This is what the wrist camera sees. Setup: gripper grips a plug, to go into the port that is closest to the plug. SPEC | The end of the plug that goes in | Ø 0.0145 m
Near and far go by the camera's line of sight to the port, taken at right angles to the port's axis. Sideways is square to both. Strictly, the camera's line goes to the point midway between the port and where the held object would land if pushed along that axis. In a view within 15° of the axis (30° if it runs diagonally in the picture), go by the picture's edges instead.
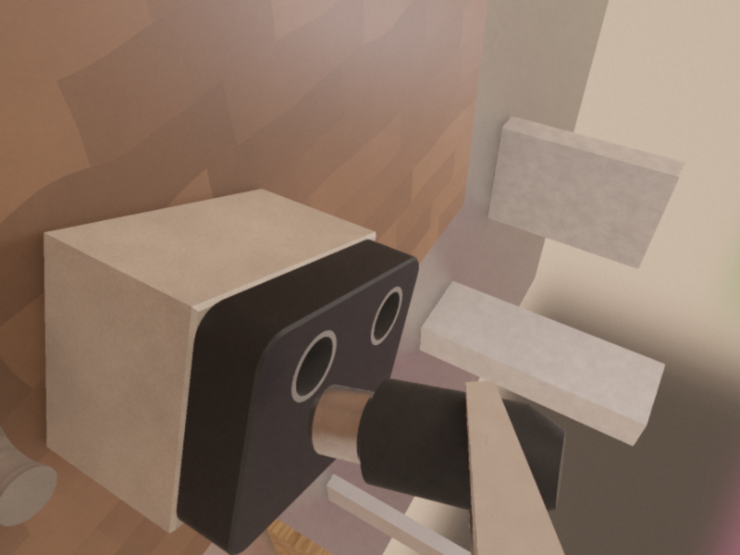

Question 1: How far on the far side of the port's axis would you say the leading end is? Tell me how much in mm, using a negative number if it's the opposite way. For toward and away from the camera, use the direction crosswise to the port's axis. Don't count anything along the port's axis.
-7.0
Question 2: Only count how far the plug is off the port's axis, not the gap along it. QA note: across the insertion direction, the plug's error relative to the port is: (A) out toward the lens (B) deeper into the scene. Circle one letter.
A
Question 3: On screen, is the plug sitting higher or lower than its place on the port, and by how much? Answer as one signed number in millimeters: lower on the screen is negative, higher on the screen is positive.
-9.3 mm
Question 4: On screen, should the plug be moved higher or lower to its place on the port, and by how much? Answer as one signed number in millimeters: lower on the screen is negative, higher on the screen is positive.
+9.3 mm
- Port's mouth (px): (314, 366)
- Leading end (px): (319, 417)
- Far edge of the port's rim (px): (325, 372)
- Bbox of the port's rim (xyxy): [295, 336, 332, 396]
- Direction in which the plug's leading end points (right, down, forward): [-0.92, -0.11, 0.38]
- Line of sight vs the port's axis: 67°
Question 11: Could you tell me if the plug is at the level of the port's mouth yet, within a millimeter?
No
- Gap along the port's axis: 9.2 mm
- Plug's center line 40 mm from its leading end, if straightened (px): (497, 513)
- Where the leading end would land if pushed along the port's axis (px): (284, 398)
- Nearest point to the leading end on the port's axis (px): (348, 383)
